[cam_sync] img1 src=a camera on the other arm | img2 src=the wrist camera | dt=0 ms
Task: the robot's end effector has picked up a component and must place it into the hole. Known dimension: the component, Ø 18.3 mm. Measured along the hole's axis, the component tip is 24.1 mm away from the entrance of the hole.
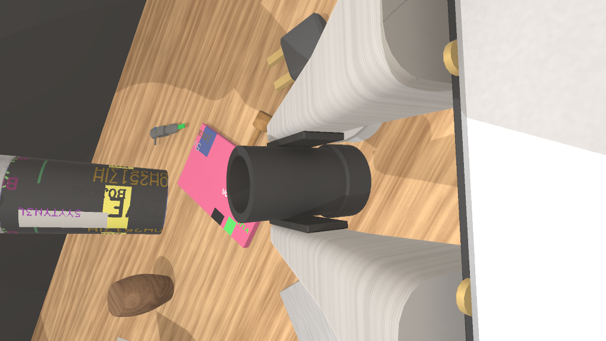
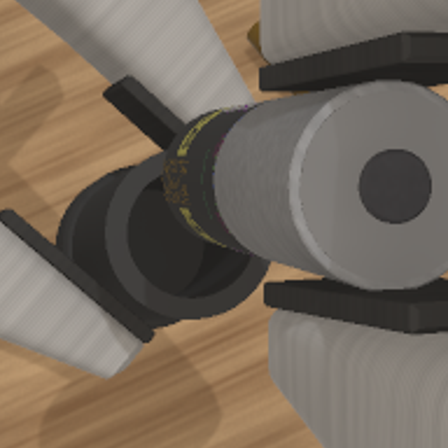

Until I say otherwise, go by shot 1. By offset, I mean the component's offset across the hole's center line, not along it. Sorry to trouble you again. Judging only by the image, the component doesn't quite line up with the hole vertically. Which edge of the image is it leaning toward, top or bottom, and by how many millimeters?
Bottom, 4 mm
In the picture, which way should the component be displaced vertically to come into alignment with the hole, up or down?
Up
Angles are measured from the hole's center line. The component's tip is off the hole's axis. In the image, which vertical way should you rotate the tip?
Up
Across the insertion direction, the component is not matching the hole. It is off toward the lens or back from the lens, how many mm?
Toward the lens, 4 mm.
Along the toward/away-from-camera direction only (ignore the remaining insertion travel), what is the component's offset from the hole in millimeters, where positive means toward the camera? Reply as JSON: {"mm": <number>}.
{"mm": 4}
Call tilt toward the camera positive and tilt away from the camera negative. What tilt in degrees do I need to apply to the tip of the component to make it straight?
-3°
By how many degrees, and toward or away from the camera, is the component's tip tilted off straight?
3 degrees, toward the camera.
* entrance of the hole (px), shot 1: (238, 184)
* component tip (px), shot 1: (164, 201)
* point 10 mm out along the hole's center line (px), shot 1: (208, 185)
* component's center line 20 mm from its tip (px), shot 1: (80, 197)
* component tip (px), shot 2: (230, 176)
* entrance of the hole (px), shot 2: (192, 232)
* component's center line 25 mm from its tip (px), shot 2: (277, 179)
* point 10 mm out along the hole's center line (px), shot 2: (208, 227)
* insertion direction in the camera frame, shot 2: [-0.36, 0.13, 0.92]
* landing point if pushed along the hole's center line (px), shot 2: (190, 193)
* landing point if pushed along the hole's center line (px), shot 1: (243, 197)
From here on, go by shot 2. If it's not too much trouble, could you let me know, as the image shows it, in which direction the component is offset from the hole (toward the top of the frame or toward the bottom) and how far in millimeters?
Toward the top of the frame, 6 mm
